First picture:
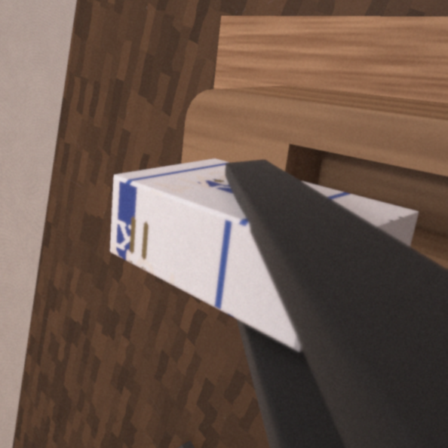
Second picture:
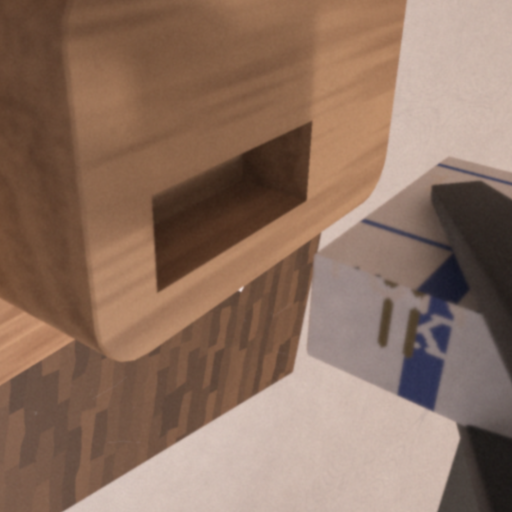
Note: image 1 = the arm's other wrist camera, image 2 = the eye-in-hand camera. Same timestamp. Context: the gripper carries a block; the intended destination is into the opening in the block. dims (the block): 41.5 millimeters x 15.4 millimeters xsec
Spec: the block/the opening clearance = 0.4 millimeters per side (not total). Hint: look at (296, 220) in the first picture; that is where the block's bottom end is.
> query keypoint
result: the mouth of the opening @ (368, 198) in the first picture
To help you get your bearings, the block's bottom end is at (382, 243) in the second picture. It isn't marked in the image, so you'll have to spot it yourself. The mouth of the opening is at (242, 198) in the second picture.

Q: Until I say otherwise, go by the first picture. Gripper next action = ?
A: It's lined up and straight, so push it straight in.

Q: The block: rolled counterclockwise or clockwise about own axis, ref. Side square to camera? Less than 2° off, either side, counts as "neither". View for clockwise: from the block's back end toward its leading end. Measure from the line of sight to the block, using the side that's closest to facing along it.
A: clockwise

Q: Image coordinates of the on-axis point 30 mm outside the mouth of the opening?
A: (284, 222)

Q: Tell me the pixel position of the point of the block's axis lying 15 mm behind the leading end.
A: (245, 234)

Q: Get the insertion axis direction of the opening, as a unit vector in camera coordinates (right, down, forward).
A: [0.80, -0.18, 0.57]

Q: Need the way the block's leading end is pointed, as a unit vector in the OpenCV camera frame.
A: [0.80, -0.18, 0.57]

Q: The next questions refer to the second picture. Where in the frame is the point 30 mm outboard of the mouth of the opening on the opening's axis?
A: (406, 254)

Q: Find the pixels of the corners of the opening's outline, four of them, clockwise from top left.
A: (151, 195), (312, 120), (306, 200), (157, 293)

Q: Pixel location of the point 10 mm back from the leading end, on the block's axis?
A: (445, 265)

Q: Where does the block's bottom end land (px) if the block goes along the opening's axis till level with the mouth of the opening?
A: (243, 196)

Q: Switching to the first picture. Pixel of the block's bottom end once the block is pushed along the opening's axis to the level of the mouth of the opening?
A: (366, 199)
